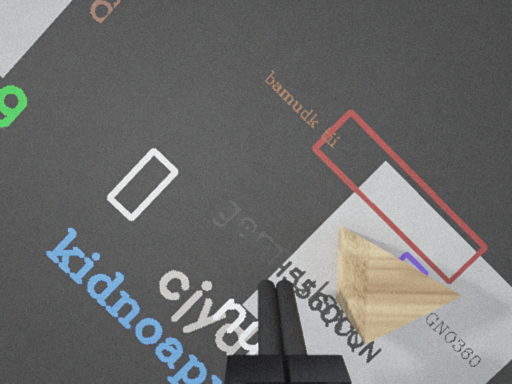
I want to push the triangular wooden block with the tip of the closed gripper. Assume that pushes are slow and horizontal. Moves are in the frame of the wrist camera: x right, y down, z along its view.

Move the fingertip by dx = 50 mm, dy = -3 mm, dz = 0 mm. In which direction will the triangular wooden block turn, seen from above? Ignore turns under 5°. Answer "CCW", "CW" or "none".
none

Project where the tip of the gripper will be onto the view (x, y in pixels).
(365, 281)

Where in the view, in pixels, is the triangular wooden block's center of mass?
(376, 276)

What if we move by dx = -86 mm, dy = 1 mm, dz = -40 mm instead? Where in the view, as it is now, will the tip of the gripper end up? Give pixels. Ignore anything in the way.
(54, 332)

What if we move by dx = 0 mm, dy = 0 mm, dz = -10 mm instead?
(276, 294)
